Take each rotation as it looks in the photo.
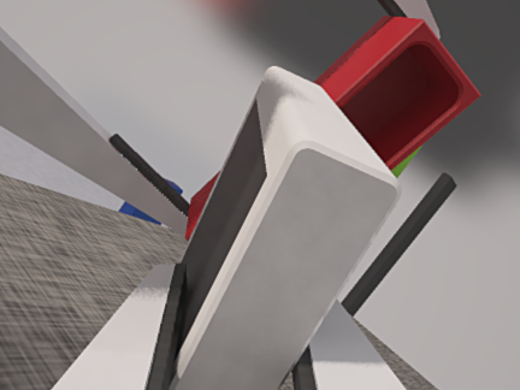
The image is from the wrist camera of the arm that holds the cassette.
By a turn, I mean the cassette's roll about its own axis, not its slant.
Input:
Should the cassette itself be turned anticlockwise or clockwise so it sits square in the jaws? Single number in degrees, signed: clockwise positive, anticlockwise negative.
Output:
-23
